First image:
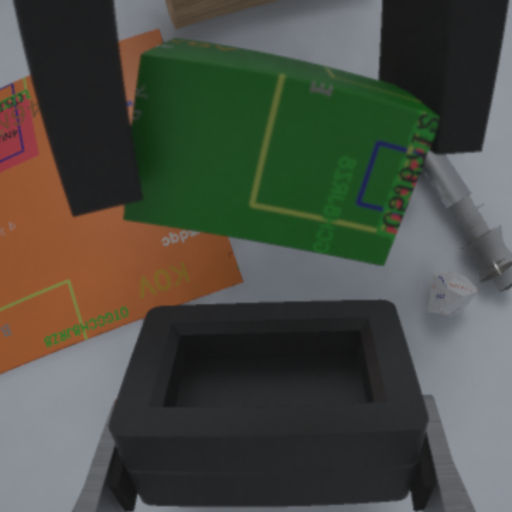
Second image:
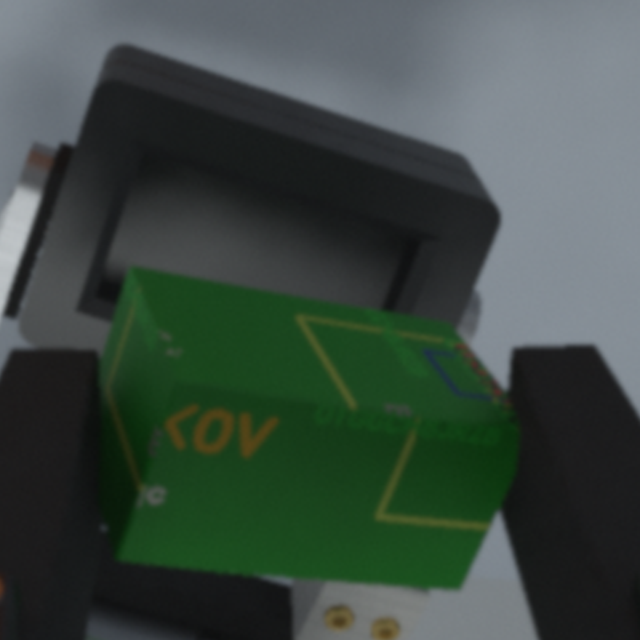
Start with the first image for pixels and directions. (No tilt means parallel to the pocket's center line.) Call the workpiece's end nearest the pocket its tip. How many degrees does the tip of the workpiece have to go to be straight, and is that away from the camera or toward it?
2°, toward the camera
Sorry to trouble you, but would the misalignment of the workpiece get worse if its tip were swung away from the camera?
Yes
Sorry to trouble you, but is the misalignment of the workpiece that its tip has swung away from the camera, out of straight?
Yes
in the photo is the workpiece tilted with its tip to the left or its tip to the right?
left
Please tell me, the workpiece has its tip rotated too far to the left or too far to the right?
Too far to the left.
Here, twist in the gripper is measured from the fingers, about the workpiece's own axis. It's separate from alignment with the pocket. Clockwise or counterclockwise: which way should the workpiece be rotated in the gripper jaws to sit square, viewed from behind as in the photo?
Counterclockwise
